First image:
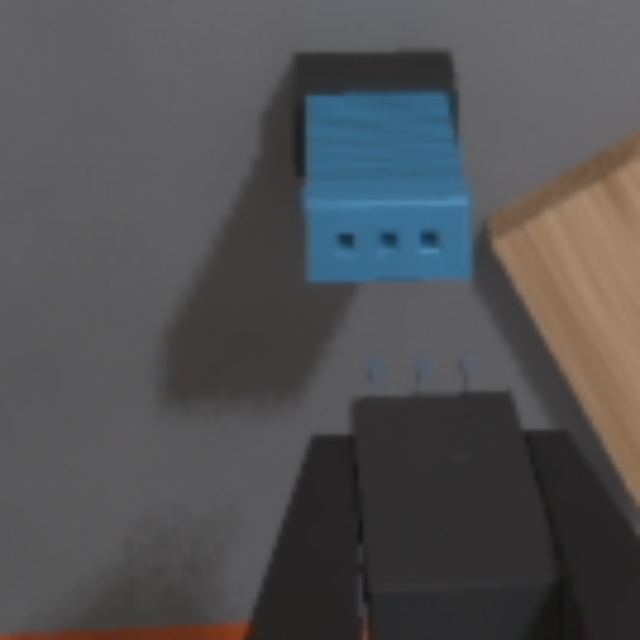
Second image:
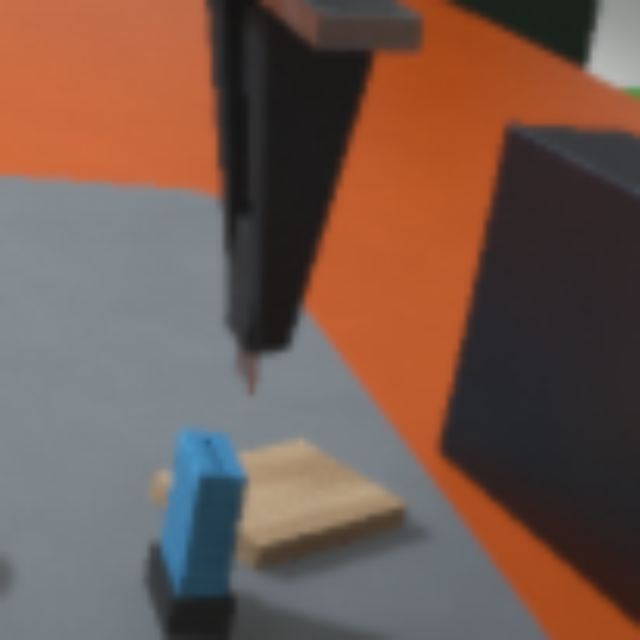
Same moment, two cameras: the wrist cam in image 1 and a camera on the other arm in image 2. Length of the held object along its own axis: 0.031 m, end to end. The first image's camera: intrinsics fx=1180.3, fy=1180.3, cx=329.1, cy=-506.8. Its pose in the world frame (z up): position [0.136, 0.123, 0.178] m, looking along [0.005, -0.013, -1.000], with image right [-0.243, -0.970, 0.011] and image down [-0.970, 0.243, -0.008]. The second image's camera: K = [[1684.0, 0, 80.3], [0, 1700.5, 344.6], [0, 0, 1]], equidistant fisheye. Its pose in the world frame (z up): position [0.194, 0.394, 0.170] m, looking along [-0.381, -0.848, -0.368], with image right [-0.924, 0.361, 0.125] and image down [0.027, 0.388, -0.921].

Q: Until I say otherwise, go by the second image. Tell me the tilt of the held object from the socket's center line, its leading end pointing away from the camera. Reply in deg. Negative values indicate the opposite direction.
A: -1

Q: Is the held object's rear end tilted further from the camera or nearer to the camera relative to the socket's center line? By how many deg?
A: 1 degree further

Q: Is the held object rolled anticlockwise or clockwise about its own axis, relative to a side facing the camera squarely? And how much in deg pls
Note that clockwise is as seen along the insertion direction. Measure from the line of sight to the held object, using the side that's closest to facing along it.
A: Can't tell exactly from this view: somewhere between 23 degrees clockwise and 25 degrees anticlockwise. A closer look or another angle would help.

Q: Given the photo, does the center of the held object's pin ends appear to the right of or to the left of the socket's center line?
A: Right

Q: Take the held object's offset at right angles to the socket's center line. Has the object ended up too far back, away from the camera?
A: Yes

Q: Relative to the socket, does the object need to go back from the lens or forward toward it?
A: Forward toward the lens, 4.0 mm.
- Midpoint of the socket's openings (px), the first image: [387, 243]
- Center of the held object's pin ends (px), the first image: [421, 363]
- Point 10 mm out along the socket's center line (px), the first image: [392, 299]
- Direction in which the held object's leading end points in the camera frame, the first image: [-0.04, 0.04, 1.00]
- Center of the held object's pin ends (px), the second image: [243, 382]
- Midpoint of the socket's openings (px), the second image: [213, 452]
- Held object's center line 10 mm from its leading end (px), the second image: [250, 333]
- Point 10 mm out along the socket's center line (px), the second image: [221, 405]
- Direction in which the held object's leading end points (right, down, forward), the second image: [-0.09, 0.93, 0.34]
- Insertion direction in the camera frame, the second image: [-0.12, 0.92, 0.37]
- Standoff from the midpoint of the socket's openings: 13.7 mm
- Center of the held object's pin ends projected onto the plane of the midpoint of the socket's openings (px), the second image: [232, 447]
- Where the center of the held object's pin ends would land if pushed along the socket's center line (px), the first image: [411, 280]

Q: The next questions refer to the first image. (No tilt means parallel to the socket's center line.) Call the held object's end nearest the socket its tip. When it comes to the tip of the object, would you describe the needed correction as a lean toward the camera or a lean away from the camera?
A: Toward
